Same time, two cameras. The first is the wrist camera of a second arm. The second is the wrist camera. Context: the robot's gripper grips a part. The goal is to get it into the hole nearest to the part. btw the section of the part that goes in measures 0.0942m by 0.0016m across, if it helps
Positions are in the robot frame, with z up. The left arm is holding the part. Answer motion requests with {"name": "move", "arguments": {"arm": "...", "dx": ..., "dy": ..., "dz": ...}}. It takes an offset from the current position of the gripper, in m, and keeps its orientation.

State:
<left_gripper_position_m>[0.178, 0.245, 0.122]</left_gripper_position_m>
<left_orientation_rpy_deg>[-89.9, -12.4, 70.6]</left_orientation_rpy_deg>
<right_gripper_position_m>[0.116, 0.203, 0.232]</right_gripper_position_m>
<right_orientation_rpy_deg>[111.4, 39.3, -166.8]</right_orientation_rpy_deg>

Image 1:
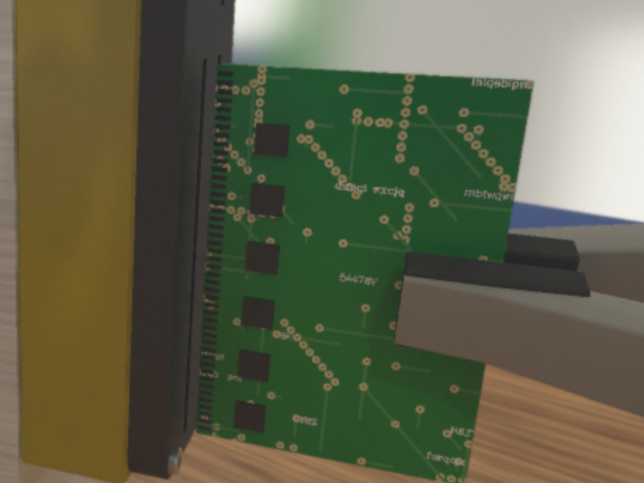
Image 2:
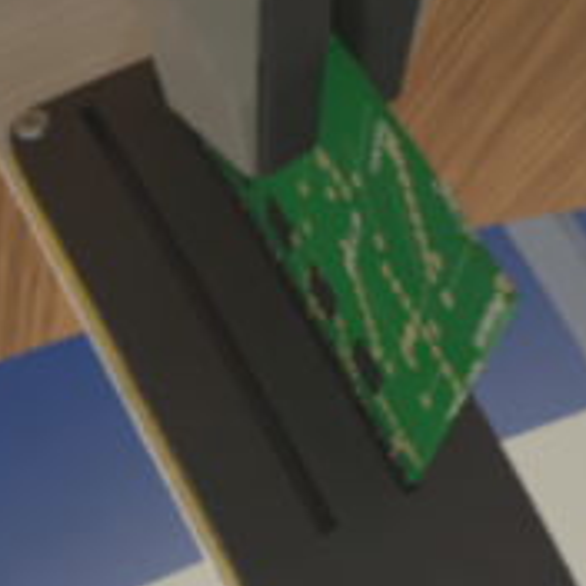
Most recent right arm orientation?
[111.4, 39.3, -166.8]
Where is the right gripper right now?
[0.116, 0.203, 0.232]
